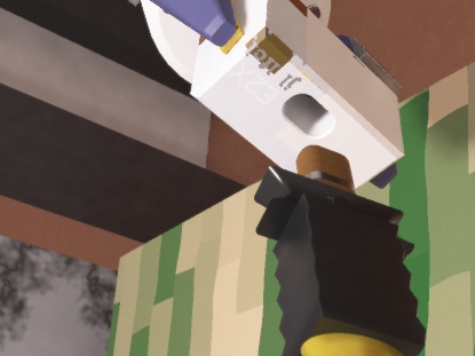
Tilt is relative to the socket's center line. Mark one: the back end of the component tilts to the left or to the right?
right
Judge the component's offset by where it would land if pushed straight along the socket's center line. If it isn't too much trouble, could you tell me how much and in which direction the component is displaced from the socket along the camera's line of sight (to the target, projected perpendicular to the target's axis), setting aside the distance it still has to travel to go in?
2.7 mm toward the camera
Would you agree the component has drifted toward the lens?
Yes
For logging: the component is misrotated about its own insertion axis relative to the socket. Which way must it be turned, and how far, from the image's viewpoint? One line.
clockwise 21 degrees
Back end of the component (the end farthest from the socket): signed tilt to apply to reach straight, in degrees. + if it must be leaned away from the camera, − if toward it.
6°
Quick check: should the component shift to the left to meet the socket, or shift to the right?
It should shift to the left.
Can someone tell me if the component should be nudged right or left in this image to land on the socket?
It should be nudged left.
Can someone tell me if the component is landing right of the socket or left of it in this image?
It's landing right of it.
